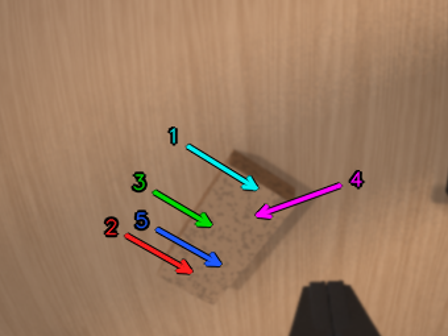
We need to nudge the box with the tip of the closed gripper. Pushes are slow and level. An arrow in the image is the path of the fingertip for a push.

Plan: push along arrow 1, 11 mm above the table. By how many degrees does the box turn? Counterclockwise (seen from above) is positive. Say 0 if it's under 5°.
-28
